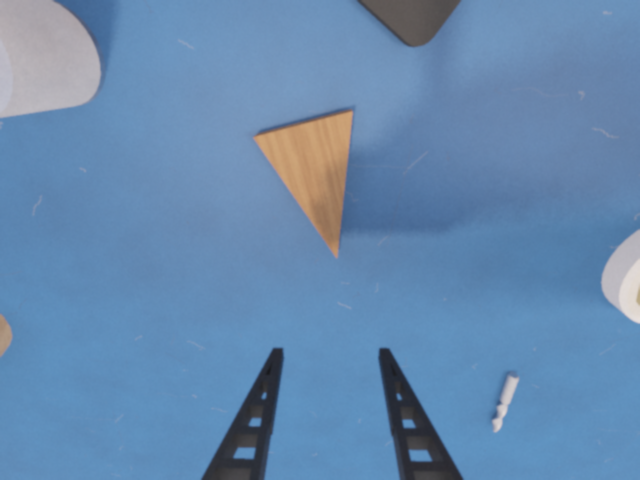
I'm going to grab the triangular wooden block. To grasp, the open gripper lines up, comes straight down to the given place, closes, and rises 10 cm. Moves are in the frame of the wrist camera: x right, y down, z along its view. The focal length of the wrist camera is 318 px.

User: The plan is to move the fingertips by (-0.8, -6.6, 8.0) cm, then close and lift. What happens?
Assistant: It's held firmly, and lifts cleanly.

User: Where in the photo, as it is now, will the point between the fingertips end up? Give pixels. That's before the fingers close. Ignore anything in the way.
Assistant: (314, 215)
